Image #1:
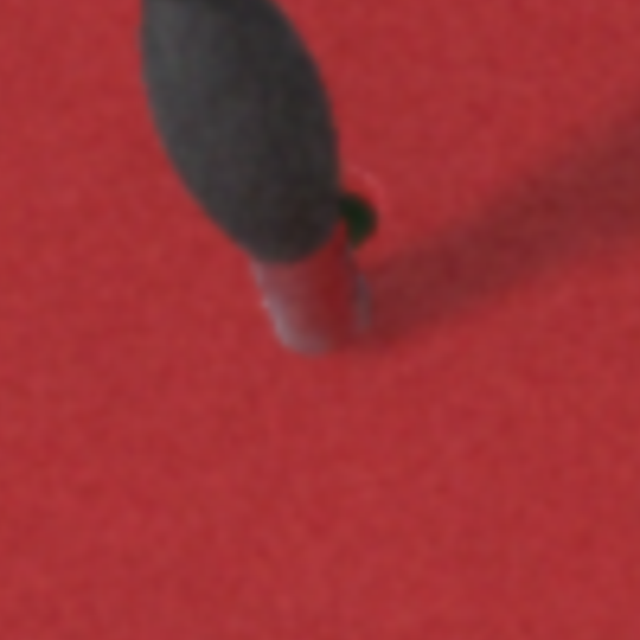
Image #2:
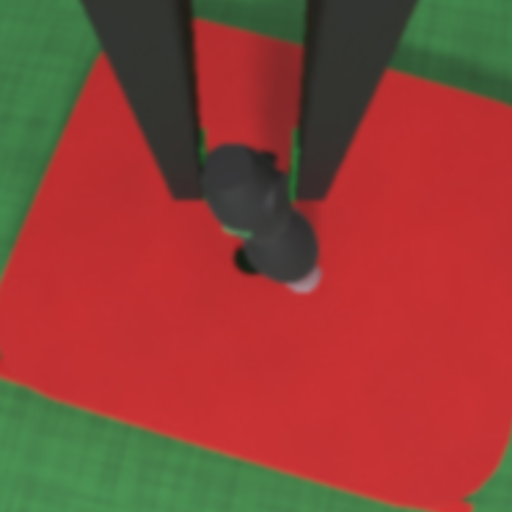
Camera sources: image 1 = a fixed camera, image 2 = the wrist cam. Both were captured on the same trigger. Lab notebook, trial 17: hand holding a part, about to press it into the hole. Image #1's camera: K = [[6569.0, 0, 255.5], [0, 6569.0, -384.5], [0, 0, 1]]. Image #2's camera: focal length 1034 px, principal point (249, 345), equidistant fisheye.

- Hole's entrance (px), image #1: (327, 210)
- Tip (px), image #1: (326, 319)
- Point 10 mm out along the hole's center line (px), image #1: (321, 141)
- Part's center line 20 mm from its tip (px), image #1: (262, 162)
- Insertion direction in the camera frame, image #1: [0.05, 0.64, 0.76]
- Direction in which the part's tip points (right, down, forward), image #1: [0.27, 0.71, 0.65]
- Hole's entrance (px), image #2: (253, 255)
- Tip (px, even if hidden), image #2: (302, 274)
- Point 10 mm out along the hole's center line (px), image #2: (253, 237)
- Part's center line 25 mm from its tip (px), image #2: (283, 246)
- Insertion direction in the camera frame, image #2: [0.00, 0.31, 0.95]
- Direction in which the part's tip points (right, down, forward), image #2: [0.20, 0.16, 0.97]
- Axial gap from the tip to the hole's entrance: 0.11 cm
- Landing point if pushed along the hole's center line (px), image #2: (301, 276)
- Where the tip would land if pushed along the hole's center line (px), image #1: (327, 326)
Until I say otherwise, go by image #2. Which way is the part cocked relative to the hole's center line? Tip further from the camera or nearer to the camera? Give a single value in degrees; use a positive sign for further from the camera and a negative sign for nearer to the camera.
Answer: 9
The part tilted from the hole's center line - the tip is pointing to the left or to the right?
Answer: Right
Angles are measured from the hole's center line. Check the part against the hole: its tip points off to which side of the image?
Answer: Right
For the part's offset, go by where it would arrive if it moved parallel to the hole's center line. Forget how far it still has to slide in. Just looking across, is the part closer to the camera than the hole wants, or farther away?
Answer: closer
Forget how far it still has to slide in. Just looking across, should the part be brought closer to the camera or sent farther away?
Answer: farther away
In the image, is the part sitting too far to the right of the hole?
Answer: Yes
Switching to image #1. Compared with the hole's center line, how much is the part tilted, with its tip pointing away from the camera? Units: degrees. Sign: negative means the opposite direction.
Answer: -8
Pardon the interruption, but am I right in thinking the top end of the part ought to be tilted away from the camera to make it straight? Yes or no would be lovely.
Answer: No
